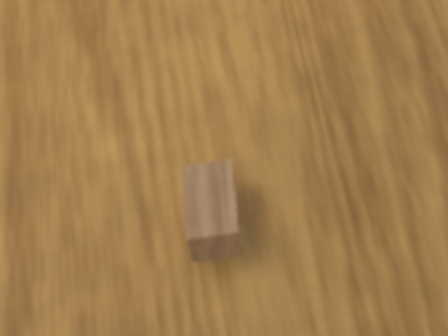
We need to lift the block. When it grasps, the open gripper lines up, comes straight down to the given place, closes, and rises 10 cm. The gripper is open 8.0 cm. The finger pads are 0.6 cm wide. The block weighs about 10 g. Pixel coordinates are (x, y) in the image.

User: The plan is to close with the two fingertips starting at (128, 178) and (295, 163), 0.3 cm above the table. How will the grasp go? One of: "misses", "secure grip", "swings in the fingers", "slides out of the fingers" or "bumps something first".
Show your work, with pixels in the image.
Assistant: Way in: clear.
Between the pads: nothing. They close 0.4 cm to the side of it.
Answer: misses
